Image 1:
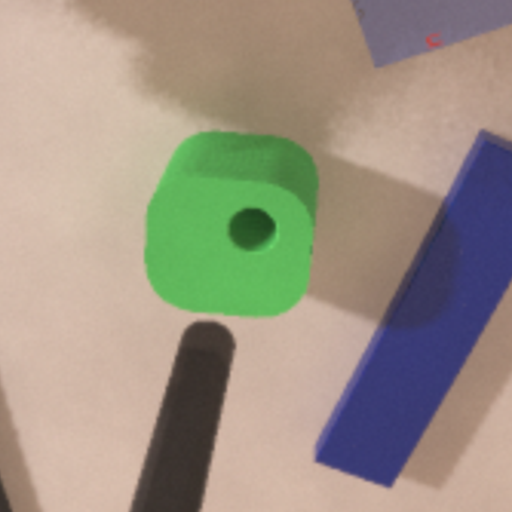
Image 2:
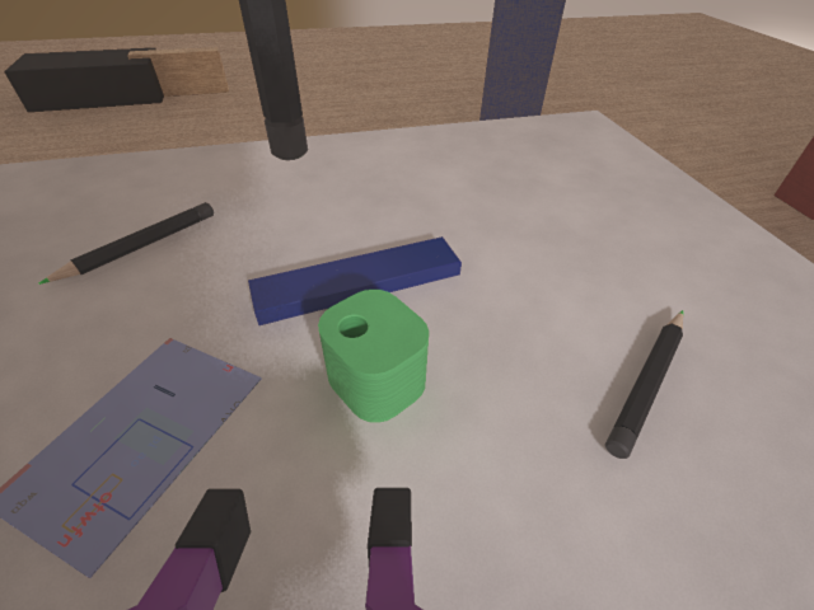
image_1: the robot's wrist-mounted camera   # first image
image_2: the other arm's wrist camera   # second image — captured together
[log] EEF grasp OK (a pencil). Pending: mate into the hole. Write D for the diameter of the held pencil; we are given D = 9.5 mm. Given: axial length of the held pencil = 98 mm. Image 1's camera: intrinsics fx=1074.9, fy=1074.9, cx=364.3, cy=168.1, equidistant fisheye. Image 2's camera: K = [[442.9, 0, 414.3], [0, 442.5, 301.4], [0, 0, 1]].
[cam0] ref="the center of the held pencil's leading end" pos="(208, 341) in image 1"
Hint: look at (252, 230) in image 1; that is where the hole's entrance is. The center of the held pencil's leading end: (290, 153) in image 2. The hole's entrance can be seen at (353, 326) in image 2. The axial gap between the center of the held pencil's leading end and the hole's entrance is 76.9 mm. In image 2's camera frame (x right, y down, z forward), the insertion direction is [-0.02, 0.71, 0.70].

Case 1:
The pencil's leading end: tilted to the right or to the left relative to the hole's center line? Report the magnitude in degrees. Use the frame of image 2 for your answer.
0 deg
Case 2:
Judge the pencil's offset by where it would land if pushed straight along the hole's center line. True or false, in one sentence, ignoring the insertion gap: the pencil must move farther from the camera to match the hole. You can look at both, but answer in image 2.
True, it must move farther from the camera.
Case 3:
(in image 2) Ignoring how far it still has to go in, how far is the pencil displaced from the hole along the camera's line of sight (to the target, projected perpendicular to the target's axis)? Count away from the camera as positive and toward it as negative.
-7 mm
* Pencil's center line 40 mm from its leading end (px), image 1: (172, 482)
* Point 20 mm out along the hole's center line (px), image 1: (244, 267)
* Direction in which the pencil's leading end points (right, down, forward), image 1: [0.00, -0.36, 0.93]
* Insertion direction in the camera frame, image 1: [0.00, -0.36, 0.93]
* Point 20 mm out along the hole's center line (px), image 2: (349, 289)
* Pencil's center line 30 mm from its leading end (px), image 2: (265, 20)
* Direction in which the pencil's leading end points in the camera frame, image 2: [-0.02, 0.71, 0.70]
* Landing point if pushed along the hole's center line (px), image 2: (325, 344)
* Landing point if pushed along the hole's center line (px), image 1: (252, 177)
